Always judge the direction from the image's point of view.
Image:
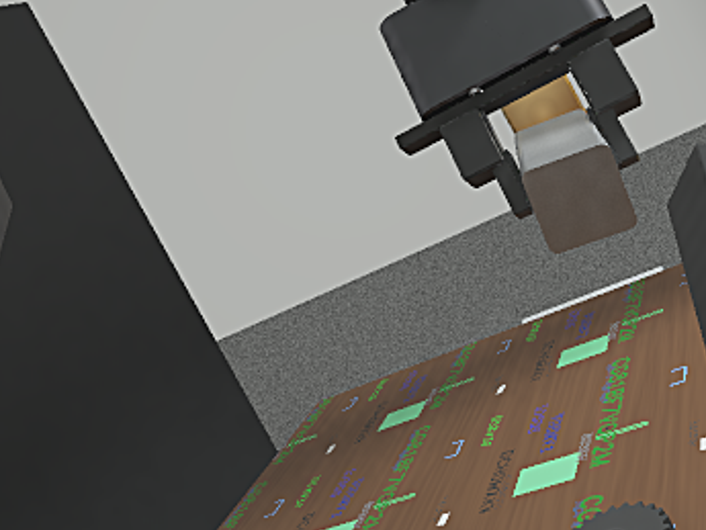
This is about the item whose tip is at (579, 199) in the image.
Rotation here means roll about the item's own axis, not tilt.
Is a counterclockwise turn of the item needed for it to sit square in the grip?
Yes
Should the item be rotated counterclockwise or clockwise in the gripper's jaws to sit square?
Counterclockwise
